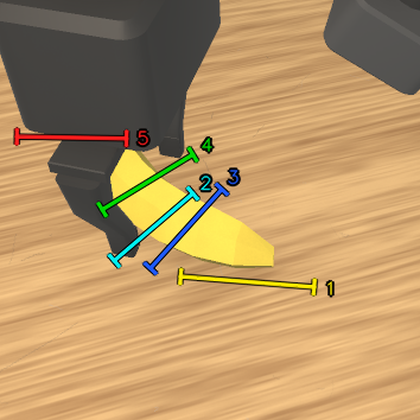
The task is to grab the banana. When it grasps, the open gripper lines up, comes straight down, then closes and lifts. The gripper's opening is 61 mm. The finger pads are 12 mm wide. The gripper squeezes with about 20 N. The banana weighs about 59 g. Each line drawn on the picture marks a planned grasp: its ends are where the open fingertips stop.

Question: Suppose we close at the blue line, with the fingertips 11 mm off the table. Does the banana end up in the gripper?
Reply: Yes
